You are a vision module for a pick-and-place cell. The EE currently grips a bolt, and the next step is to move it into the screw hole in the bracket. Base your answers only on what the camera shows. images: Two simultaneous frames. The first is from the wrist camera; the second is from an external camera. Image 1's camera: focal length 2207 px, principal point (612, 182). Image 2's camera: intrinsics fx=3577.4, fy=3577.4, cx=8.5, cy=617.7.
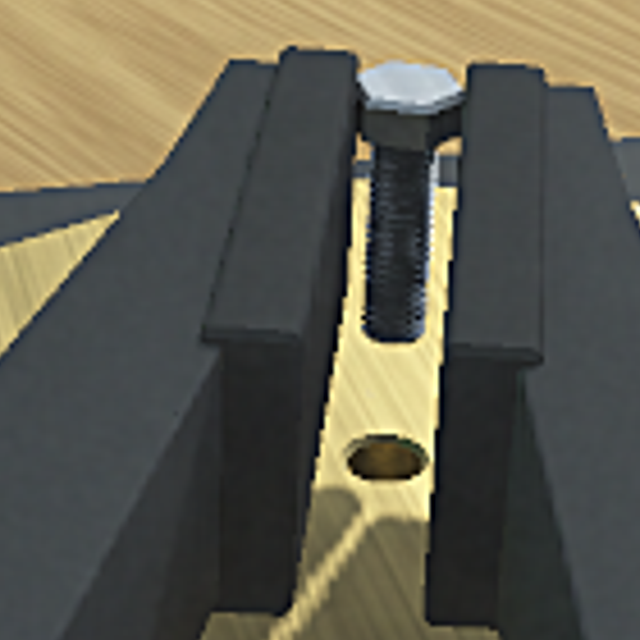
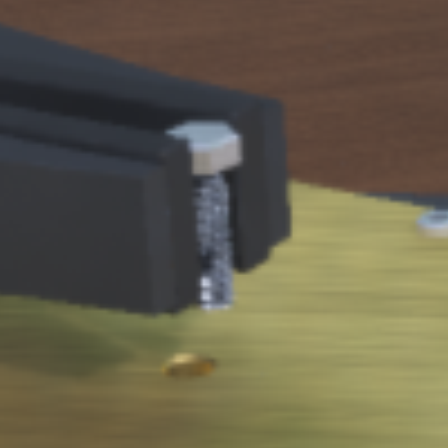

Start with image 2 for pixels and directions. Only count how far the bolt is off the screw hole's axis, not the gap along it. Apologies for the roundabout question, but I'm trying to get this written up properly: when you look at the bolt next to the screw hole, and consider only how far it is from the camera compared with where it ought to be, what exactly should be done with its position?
Move it farther from the camera

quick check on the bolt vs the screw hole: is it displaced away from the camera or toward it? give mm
toward the camera, 3 mm
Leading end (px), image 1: (393, 330)
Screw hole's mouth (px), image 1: (384, 458)
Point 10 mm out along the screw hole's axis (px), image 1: (391, 343)
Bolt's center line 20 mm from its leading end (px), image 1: (408, 89)

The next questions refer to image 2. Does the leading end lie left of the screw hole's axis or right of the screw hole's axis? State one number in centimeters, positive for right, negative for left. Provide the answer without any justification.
0.3

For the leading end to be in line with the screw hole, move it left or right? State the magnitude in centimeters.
Left, 0.3 cm
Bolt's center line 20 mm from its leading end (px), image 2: (200, 137)
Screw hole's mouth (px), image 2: (189, 366)
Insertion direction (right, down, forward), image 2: [0.10, 0.88, 0.46]
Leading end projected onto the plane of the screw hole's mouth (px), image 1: (387, 427)
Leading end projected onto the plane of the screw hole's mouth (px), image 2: (218, 372)
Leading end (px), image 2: (213, 303)
